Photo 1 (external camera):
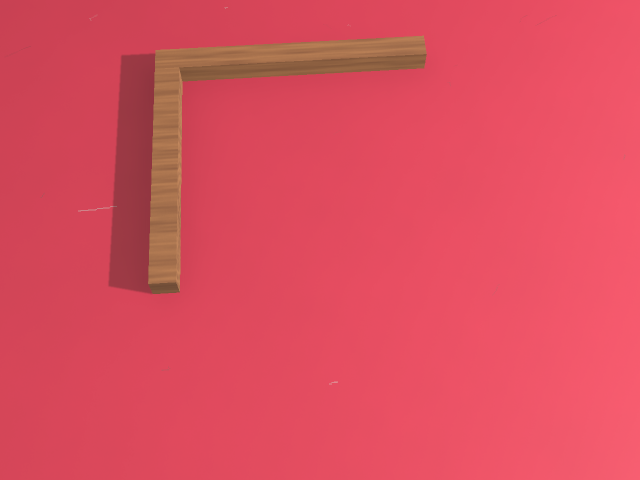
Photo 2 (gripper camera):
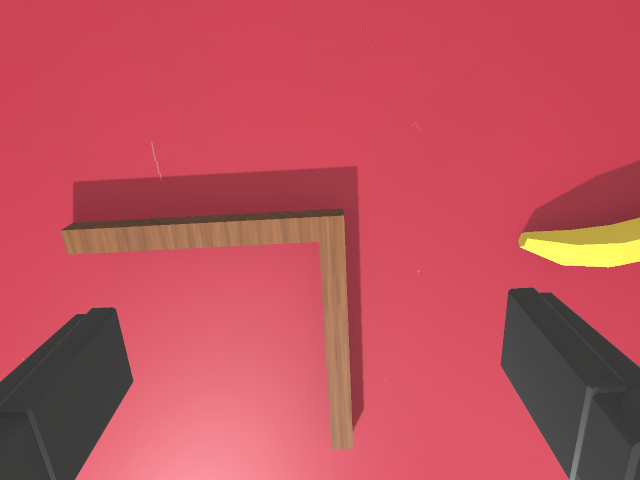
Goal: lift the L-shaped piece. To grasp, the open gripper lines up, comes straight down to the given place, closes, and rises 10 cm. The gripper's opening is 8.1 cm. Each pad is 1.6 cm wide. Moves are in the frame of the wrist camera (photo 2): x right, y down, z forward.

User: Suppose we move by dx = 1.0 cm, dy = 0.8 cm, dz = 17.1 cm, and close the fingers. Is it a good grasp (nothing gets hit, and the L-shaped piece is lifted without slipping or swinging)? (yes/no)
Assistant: yes

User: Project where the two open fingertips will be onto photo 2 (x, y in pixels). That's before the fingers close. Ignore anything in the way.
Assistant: (265, 292) and (402, 286)

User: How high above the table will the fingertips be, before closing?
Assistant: 0.5 cm

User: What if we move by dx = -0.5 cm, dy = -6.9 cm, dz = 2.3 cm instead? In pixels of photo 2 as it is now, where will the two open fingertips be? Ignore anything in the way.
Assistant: (143, 68) and (448, 50)
